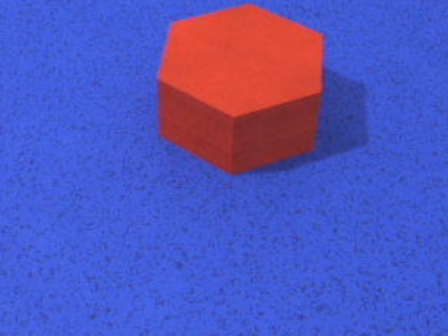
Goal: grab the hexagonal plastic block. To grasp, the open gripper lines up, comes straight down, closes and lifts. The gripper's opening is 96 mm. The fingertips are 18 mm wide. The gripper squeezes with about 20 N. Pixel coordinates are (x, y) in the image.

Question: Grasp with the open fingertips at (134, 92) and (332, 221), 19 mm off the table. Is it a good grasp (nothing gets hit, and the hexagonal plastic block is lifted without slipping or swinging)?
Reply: No
